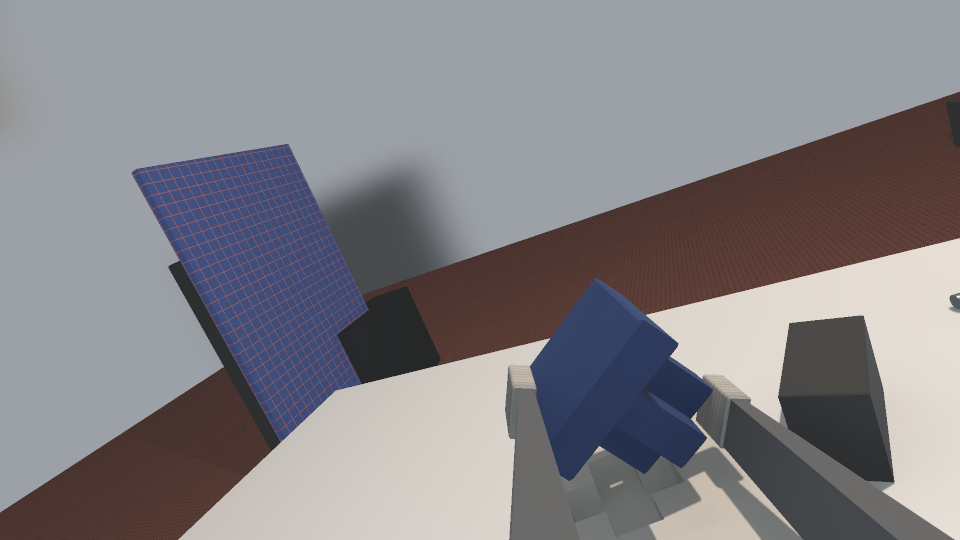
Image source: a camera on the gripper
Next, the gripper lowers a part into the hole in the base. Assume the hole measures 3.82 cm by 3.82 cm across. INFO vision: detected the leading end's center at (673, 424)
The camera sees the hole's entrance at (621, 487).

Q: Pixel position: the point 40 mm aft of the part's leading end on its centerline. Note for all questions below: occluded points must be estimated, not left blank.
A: (576, 361)
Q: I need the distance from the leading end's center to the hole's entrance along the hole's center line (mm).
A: 14 mm
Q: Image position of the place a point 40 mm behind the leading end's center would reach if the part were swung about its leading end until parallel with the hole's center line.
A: (633, 317)
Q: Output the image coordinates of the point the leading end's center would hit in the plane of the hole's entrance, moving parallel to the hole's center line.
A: (686, 459)
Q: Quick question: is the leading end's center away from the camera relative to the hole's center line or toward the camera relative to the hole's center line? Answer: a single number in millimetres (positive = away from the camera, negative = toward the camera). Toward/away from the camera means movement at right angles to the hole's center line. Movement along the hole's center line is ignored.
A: 5
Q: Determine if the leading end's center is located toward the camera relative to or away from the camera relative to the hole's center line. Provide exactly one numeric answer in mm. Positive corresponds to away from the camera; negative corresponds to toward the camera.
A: 5
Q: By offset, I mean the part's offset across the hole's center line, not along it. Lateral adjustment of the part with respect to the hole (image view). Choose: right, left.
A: Left
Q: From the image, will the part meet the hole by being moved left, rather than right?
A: Yes
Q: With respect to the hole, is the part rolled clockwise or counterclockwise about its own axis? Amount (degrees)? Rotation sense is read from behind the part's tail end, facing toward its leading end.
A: 0°
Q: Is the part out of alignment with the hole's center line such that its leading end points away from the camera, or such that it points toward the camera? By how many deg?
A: Away, 5°
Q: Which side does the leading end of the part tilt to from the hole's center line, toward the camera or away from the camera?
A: Away
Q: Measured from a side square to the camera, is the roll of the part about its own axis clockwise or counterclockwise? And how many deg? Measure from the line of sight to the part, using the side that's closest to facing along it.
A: Clockwise, 12°
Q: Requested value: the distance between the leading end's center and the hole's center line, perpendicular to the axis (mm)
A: 24 mm
